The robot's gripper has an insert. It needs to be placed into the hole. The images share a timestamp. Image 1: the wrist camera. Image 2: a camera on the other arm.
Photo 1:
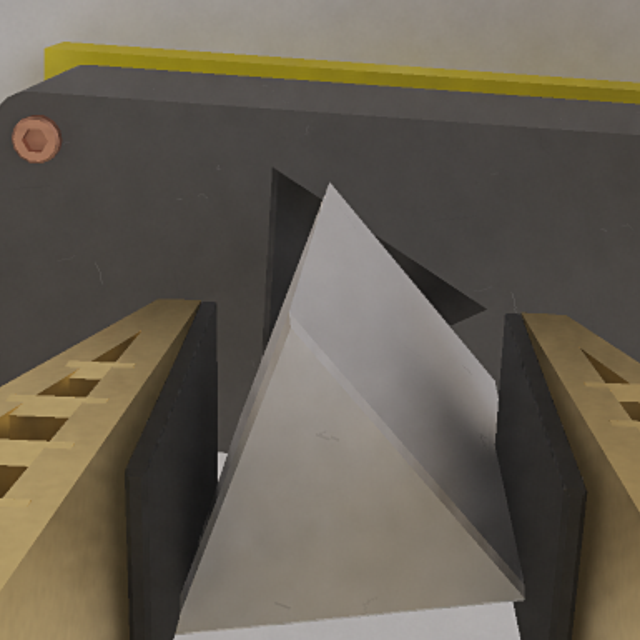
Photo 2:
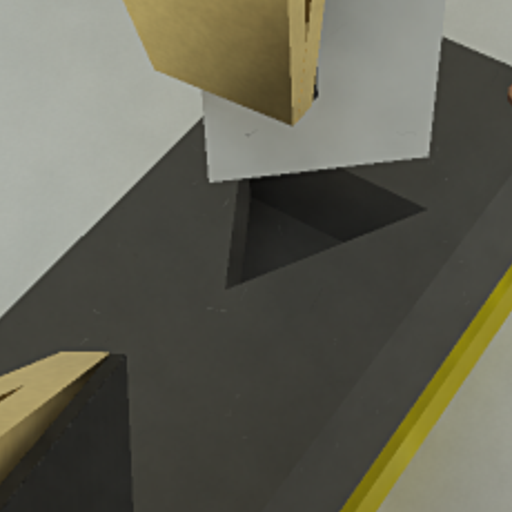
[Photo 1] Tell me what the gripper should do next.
Swing the insert's tail end 3° to the right, pivoting on its leading end. Roll it 16° anticlockwise, as seen from its tail end. Move the insert 1.8 mm to the left and 2.7 mm away from the viewer. Then push it straight in.

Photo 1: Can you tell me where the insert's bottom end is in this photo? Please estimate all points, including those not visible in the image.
(354, 326)

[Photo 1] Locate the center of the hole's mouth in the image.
(339, 298)

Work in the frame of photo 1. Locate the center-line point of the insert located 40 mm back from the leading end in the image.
(328, 518)

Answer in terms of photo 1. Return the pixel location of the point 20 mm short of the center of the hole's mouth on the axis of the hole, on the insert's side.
(337, 357)

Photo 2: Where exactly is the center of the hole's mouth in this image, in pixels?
(299, 204)

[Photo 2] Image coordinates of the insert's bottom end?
(308, 129)

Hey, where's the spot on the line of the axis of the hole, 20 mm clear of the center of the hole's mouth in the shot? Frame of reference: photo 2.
(297, 101)

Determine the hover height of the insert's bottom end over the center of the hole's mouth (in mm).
17.8 mm

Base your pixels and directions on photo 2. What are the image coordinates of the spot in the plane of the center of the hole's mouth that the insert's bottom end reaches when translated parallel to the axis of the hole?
(310, 219)

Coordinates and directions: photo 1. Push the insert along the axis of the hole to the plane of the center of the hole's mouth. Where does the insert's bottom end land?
(353, 277)

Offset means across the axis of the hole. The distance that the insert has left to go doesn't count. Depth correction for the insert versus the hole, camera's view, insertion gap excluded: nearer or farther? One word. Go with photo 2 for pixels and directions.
farther

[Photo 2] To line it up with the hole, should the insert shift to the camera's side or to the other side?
the other side
